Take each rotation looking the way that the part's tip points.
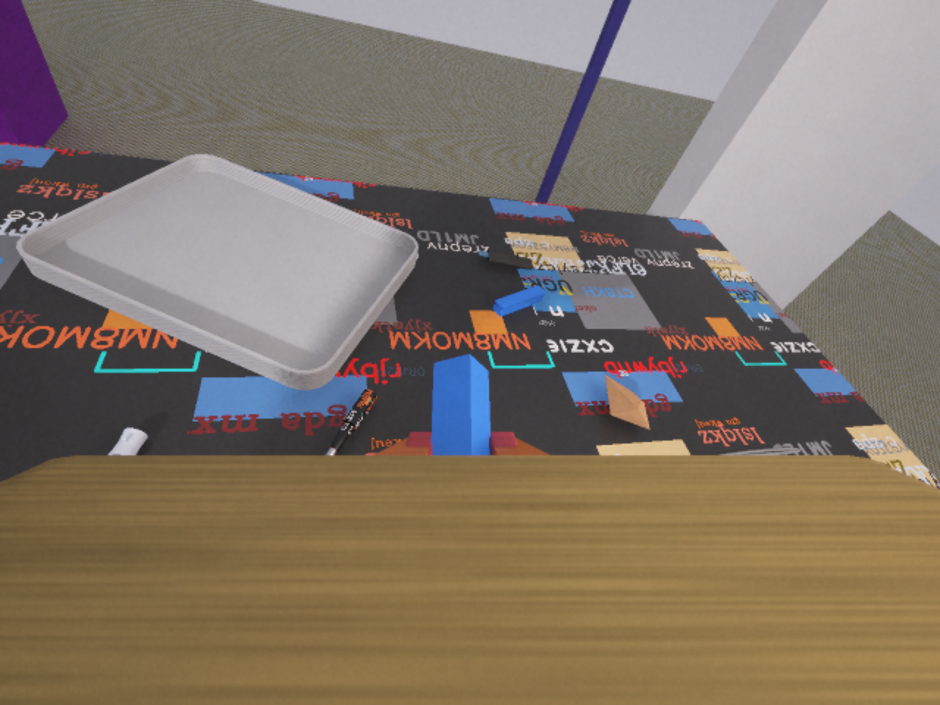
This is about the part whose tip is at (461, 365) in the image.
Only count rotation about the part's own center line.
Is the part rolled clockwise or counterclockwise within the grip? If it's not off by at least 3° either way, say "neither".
Counterclockwise

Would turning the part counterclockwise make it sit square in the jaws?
No
